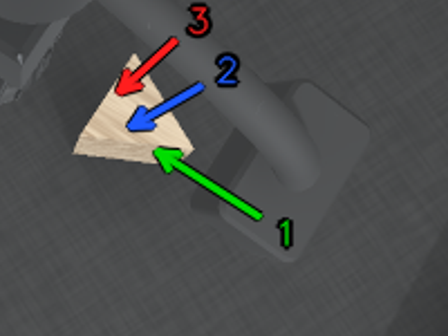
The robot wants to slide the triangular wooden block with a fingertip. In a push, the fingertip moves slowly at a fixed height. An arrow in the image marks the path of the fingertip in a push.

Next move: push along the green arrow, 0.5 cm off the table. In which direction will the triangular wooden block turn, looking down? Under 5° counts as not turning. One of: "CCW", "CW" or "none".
none

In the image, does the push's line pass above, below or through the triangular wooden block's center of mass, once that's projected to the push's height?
Through it

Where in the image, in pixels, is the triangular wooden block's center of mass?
(129, 122)

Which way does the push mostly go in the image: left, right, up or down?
left
